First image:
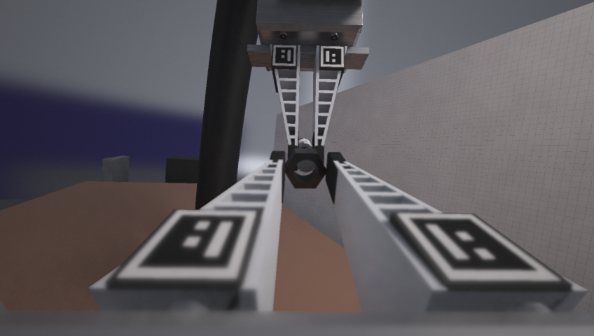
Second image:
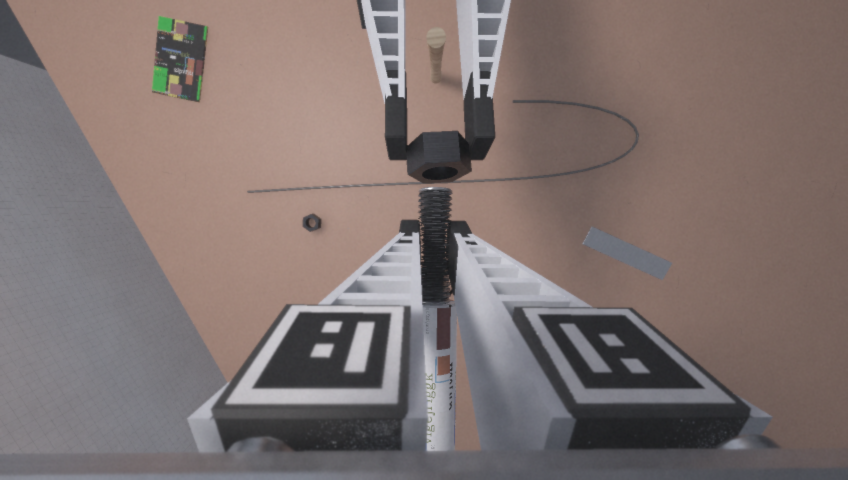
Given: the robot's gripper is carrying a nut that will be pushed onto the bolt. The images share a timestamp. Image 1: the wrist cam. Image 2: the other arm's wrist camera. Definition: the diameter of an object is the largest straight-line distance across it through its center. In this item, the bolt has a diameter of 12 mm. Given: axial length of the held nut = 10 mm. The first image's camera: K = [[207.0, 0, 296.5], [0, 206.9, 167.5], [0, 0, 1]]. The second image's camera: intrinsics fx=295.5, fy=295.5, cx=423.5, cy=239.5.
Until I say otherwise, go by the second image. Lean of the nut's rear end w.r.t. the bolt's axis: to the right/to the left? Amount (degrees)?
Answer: 5° left
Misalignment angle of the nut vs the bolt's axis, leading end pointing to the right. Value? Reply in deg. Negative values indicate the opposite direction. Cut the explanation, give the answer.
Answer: 5
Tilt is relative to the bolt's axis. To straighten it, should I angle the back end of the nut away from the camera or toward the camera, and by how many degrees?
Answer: Toward the camera, 7 degrees
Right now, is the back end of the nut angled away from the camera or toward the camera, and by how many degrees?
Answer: Away from the camera, 7 degrees
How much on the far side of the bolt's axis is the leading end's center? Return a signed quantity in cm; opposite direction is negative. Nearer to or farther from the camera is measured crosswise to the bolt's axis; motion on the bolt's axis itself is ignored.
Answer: 0.03
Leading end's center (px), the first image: (304, 165)
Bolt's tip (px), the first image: (306, 163)
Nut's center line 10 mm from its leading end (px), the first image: (306, 171)
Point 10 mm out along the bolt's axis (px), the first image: (307, 166)
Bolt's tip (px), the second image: (435, 190)
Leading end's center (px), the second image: (439, 173)
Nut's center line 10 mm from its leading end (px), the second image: (437, 146)
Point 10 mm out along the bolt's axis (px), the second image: (435, 160)
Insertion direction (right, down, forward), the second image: [-0.02, 1.00, -0.02]
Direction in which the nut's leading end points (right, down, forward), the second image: [0.07, 0.99, -0.15]
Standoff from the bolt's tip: 0.57 cm
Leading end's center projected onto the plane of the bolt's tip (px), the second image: (439, 190)
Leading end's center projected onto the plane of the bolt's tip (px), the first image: (303, 163)
